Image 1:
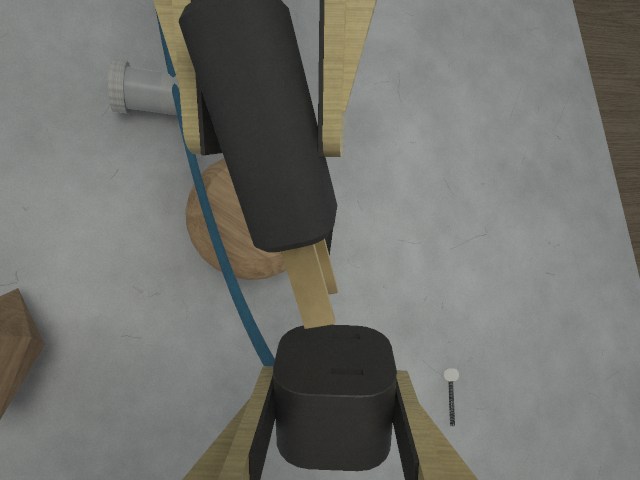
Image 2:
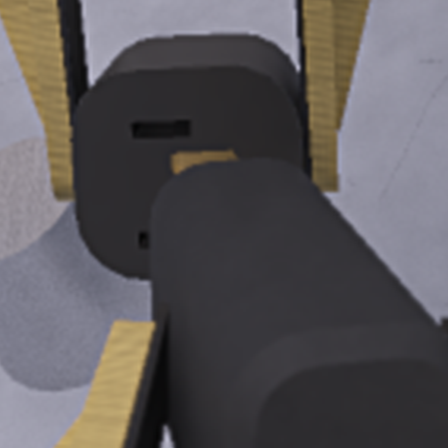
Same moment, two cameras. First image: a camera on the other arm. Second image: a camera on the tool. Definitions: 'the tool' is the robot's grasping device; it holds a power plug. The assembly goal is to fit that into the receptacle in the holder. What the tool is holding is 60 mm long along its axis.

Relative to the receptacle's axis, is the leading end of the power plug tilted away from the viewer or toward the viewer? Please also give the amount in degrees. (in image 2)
Away, 6°
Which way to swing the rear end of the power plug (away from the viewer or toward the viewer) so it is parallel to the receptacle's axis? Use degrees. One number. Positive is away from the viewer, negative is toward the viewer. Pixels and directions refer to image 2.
+6
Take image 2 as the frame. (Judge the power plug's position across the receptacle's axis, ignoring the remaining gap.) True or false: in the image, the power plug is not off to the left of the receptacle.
True
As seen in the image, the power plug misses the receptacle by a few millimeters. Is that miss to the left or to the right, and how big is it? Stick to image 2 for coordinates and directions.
To the right, 5 mm
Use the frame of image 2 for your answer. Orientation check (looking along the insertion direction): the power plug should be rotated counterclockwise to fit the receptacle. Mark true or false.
True
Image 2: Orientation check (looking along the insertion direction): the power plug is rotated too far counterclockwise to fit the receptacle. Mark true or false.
False
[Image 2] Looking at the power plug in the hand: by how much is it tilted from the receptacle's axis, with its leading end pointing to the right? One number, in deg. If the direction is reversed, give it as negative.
-13
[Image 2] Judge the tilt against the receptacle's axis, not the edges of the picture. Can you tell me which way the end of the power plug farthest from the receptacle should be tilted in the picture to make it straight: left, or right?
Left
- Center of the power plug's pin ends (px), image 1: (323,309)
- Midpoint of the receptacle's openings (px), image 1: (346,352)
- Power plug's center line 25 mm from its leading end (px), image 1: (292,201)
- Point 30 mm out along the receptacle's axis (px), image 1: (350,227)
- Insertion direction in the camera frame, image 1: [0.00, 0.93, 0.36]
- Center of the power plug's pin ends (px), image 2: (202,218)
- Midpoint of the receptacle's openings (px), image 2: (164,184)
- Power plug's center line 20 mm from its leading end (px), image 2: (237,286)
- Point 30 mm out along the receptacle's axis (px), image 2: (123,285)
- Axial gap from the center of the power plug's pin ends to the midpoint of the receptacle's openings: 11 mm
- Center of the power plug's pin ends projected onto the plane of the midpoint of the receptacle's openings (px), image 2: (211,186)
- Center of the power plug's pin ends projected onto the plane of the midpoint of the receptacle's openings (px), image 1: (323,350)
